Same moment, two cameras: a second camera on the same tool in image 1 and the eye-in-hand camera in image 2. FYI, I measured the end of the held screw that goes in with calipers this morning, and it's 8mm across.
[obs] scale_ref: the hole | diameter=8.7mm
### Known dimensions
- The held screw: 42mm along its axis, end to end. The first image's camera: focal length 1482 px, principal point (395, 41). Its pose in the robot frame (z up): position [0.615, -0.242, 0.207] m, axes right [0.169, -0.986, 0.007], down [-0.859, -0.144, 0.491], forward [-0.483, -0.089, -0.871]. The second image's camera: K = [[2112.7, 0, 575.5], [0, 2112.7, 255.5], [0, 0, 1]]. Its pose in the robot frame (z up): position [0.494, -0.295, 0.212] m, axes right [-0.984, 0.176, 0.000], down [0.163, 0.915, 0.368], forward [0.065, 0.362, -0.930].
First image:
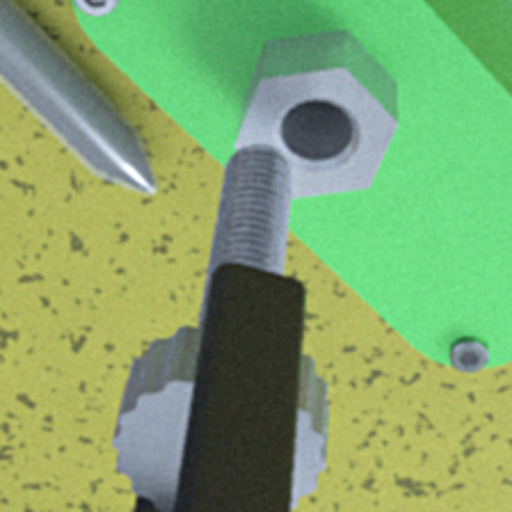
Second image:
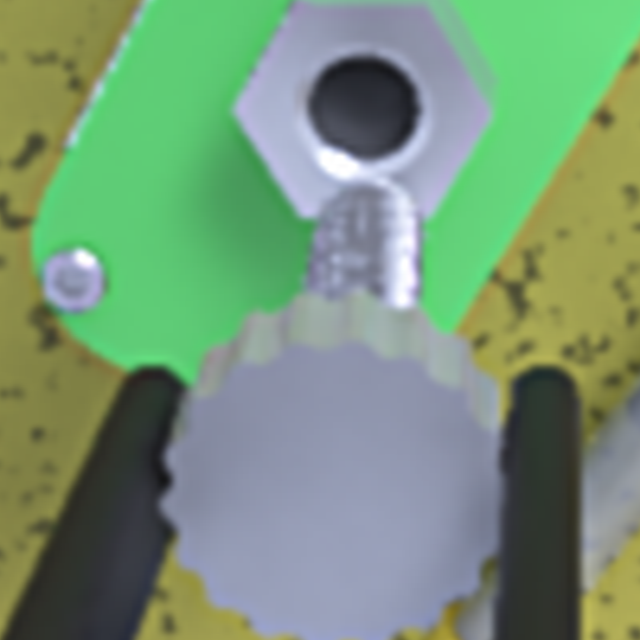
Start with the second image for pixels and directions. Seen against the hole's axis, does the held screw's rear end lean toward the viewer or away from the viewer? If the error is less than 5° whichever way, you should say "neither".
neither

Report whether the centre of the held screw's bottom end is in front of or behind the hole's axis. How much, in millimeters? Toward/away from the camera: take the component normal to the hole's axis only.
Behind, 5 mm

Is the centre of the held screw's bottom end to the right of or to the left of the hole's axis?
Right

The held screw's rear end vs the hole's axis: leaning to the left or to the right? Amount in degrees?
Right, 2.6°

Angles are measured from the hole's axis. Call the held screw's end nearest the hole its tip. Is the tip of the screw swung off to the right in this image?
No.

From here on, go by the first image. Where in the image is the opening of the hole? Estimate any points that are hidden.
(316, 135)

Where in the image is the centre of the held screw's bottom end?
(259, 170)

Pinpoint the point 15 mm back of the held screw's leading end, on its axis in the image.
(247, 256)

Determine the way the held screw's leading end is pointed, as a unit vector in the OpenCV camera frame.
[0.01, -0.53, 0.85]

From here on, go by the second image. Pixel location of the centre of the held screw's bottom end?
(370, 227)

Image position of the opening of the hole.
(363, 112)

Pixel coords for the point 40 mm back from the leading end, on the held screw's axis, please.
(339, 480)

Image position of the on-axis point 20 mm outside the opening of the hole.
(335, 202)

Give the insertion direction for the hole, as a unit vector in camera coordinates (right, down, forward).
[0.00, -0.37, 0.93]

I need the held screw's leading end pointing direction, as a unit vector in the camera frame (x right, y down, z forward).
[-0.05, -0.37, 0.93]

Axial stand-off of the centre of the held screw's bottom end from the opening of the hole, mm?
9 mm

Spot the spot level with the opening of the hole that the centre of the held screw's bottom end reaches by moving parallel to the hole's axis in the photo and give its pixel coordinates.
(380, 186)

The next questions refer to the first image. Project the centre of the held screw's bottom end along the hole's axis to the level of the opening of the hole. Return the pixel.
(265, 128)
